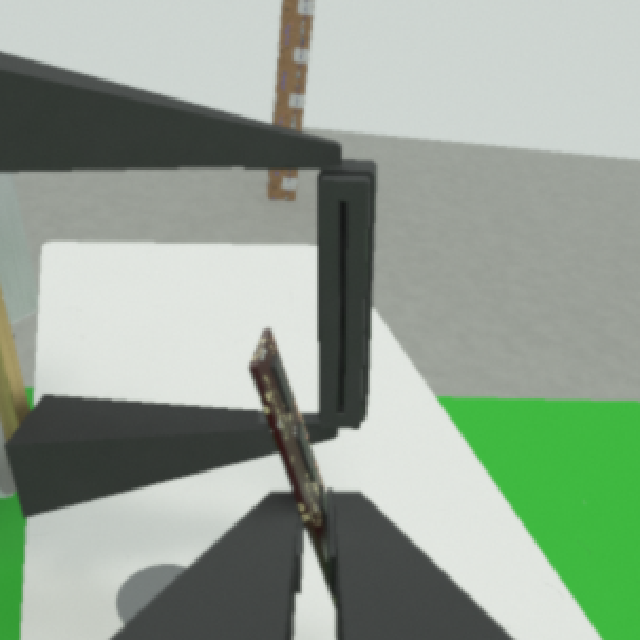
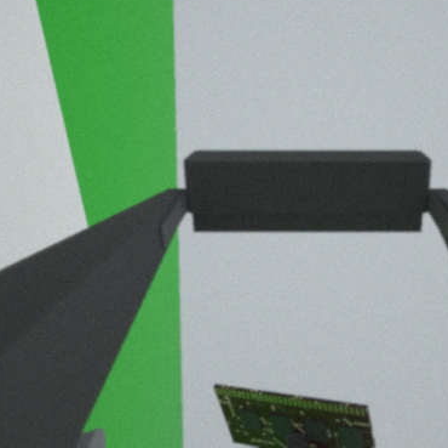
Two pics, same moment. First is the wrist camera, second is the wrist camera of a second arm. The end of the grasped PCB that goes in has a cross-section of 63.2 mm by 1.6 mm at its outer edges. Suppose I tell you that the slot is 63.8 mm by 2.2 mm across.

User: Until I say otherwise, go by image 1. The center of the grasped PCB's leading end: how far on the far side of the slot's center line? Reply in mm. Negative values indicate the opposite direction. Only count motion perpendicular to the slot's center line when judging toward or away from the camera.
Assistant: 8.2
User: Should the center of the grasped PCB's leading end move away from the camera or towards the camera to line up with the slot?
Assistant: towards
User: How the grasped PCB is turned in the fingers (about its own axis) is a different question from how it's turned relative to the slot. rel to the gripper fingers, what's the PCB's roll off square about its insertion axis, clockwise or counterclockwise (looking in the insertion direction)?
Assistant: counterclockwise
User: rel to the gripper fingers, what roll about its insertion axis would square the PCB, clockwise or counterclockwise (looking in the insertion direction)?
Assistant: clockwise
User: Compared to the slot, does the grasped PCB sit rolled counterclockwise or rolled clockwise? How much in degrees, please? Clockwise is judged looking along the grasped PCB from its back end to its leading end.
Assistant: counterclockwise, 18°
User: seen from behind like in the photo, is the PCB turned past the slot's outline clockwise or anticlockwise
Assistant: anticlockwise
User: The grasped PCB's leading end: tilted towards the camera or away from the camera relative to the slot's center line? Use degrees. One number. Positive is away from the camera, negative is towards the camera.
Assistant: 12
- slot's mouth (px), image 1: [341, 316]
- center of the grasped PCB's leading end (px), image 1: [315, 468]
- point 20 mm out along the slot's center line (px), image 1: [336, 343]
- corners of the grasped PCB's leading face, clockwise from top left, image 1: [265, 334], [272, 331], [359, 587], [352, 589]
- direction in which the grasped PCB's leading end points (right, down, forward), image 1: [-0.01, -0.34, 0.94]
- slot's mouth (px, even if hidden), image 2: [307, 224]
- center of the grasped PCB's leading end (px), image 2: [285, 394]
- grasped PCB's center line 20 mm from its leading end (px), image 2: [296, 431]
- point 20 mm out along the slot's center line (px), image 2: [307, 277]
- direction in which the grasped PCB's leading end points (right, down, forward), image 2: [-0.19, -0.92, -0.34]
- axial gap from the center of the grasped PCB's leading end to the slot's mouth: 69.3 mm
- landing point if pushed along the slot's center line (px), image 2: [282, 224]
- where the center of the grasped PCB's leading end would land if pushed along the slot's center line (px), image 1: [341, 343]
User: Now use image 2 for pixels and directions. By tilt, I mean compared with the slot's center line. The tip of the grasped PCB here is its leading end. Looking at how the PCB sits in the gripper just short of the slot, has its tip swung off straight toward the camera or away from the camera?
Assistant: Its tip has swung 6° toward the camera.
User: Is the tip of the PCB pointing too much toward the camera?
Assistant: Yes
